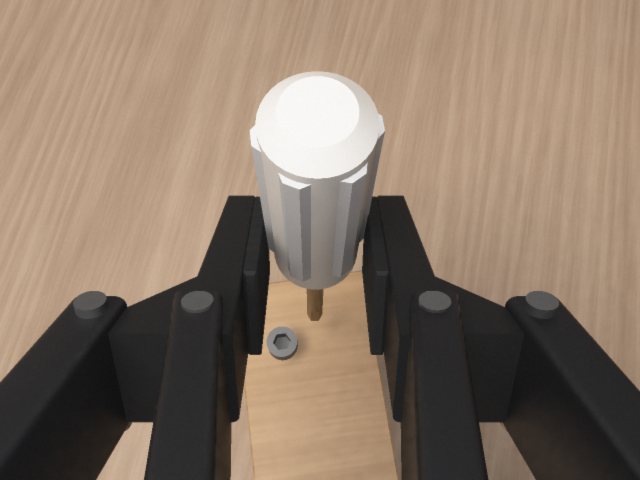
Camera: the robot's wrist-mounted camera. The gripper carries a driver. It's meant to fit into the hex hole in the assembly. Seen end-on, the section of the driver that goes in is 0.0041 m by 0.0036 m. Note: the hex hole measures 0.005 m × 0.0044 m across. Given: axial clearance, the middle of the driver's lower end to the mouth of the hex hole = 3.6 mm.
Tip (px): (314, 315)
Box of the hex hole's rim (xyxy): [273, 333, 290, 349]
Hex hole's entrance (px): (281, 341)
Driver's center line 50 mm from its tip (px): (315, 250)
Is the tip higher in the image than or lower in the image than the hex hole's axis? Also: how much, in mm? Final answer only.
Higher, 6.7 mm
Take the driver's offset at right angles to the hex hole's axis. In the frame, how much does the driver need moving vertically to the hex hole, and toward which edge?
6.7 mm, toward the bottom edge
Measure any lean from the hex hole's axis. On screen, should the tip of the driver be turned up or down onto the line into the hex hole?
up
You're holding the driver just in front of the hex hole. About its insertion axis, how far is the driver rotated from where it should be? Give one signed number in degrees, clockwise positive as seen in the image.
+8°
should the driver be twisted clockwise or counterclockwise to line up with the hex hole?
counterclockwise
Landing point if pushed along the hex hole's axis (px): (314, 317)
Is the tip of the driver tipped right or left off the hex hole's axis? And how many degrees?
0°
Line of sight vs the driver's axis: 15°
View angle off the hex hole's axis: 11°
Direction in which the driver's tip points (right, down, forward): [-0.01, 0.37, 0.93]
